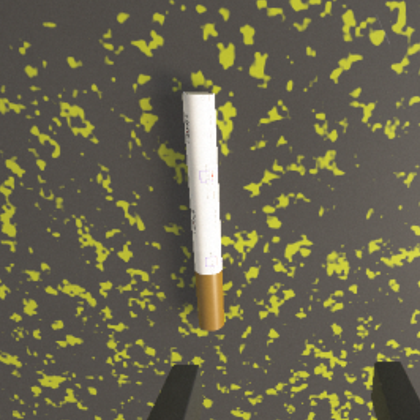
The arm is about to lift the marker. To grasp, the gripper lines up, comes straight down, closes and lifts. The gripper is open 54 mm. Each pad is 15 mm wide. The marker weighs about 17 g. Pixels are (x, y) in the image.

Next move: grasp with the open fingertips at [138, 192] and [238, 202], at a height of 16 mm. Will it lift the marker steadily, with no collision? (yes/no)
no
